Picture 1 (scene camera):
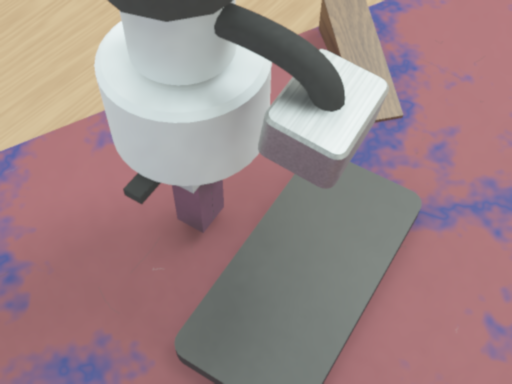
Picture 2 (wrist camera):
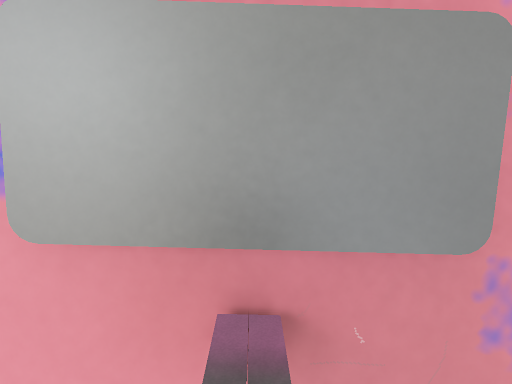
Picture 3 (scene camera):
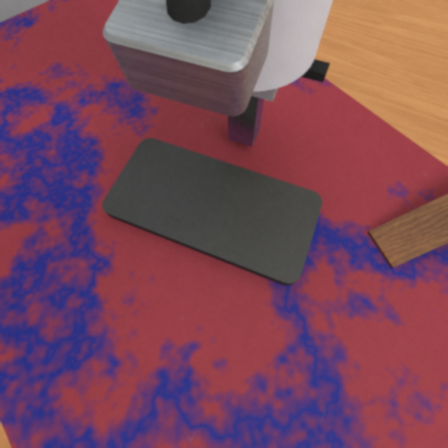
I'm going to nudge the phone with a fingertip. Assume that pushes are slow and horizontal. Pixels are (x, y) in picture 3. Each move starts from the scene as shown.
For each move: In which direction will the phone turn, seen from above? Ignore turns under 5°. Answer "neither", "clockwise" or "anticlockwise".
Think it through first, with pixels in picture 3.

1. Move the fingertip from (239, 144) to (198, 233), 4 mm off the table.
Center of mass: (211, 204)
The line of the push goes through the center of mass.
That leaves almost no lever to turn it.
Answer: neither

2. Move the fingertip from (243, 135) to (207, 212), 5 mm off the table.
Center of mass: (211, 204)
The line of the push goes through the center of mass.
That leaves almost no lever to turn it.
Answer: neither
